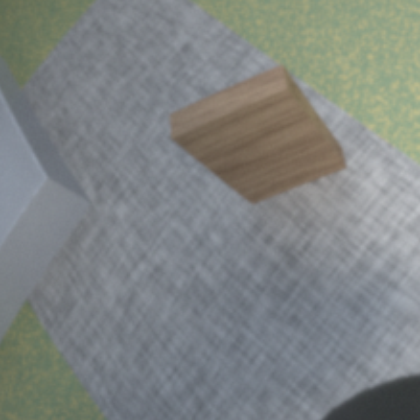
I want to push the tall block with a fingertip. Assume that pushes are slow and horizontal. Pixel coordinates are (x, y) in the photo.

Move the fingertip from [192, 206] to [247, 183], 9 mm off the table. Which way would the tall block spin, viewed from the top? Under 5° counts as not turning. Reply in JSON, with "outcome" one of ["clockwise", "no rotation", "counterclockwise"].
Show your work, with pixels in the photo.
In the photo, it goes mostly right.
The center of mass is at [264, 142]. Projected to the push's height, it's at [290, 169].
The push's line passes through the center of mass.
Pushing right, through the center of mass, slides it with almost no turn.
Answer: {"outcome": "no rotation"}
